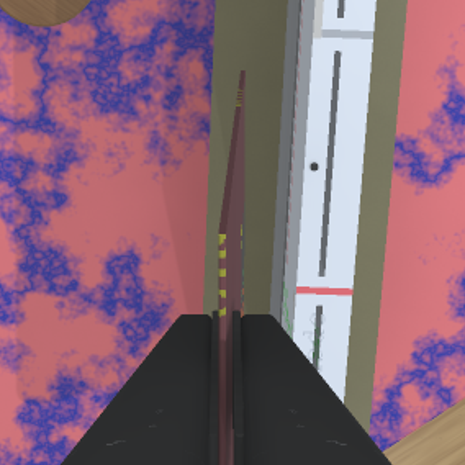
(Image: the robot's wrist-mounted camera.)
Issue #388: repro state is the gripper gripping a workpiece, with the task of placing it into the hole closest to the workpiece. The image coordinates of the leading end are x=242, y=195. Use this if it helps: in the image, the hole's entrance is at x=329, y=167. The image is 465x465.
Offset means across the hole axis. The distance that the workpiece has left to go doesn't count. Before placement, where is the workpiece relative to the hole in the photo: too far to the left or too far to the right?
It's too far to the left.

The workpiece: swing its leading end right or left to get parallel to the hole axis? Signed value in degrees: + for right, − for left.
-2

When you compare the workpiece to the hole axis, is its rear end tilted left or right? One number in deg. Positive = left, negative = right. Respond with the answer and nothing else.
+2

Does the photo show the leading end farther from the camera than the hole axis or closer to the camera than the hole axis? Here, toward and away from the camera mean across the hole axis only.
Closer

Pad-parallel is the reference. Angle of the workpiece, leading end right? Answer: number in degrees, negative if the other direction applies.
+3

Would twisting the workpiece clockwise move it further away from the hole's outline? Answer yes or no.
No

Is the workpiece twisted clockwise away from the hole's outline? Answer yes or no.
No

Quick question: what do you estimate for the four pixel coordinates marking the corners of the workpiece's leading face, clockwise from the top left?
x=240, y=76, x=245, y=76, x=244, y=307, x=239, y=307

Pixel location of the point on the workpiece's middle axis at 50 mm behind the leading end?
x=233, y=305

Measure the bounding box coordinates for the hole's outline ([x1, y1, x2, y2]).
[318, 54, 341, 273]

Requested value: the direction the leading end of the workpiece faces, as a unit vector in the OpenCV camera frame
[0.05, -0.24, 0.97]

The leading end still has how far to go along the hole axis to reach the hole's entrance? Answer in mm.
20.6 mm

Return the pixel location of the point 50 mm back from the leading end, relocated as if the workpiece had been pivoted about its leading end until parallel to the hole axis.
x=247, y=305

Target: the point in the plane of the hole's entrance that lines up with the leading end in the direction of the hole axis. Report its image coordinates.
x=241, y=164

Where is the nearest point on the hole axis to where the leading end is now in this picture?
x=339, y=198
